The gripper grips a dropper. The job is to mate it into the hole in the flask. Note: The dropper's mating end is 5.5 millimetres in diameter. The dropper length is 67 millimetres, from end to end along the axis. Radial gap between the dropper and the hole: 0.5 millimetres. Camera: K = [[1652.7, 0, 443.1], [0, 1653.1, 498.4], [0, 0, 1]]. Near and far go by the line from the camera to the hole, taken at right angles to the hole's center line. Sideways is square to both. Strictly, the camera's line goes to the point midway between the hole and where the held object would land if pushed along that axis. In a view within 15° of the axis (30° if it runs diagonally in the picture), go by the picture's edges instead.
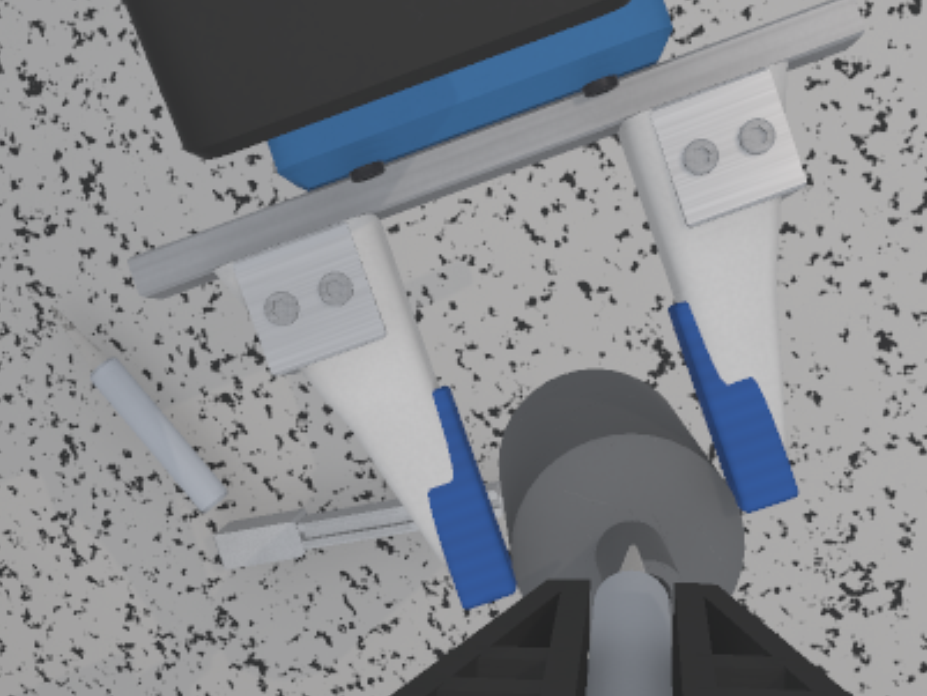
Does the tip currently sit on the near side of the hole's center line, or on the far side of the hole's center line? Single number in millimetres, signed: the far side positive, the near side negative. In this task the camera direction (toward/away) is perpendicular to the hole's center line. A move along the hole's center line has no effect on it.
-7.1
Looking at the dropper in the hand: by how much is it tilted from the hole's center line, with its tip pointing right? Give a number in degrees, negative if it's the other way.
8
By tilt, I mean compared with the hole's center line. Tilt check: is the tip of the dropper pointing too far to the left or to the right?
right
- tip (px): (633, 548)
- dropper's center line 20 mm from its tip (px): (631, 603)
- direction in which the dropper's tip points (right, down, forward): [0.12, -0.30, 0.95]
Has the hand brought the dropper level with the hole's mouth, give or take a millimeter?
yes
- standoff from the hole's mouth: 0.2 mm
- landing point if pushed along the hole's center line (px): (632, 548)
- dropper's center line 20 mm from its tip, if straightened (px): (651, 594)
